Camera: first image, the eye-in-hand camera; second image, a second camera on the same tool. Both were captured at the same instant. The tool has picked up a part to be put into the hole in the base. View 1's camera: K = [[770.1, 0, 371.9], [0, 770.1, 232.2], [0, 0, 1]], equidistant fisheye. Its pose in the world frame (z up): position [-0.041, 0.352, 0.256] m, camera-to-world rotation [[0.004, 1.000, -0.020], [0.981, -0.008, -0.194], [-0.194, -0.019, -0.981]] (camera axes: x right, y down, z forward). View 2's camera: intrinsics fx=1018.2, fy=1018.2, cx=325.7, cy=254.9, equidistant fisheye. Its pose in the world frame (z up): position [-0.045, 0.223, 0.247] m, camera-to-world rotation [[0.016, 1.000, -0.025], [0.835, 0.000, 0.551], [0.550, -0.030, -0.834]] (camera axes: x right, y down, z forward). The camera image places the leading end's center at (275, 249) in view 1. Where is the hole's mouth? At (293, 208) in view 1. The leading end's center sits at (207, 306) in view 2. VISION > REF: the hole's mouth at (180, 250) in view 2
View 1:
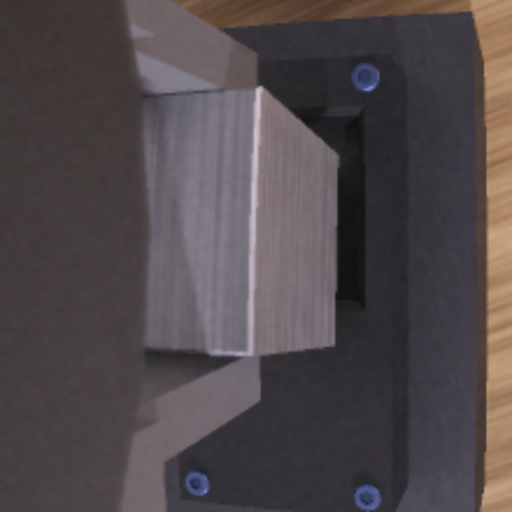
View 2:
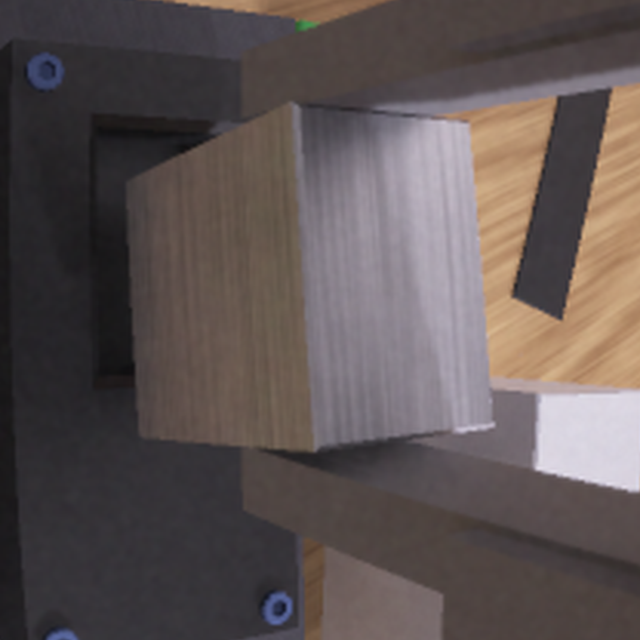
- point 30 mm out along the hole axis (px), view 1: (248, 200)
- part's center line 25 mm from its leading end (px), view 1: (233, 237)
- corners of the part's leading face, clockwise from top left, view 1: (222, 162), (336, 158), (332, 342), (216, 338)
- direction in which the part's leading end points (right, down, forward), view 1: [0.19, 0.11, 0.98]
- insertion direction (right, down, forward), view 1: [0.19, 0.02, 0.98]
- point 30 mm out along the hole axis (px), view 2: (265, 244)
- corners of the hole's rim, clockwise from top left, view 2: (101, 125), (253, 134), (256, 368), (103, 377)
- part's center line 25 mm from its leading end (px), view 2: (285, 293)
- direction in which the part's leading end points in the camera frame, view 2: [-0.55, 0.12, 0.83]
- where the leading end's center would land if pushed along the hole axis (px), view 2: (177, 305)
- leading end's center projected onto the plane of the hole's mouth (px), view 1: (290, 249)
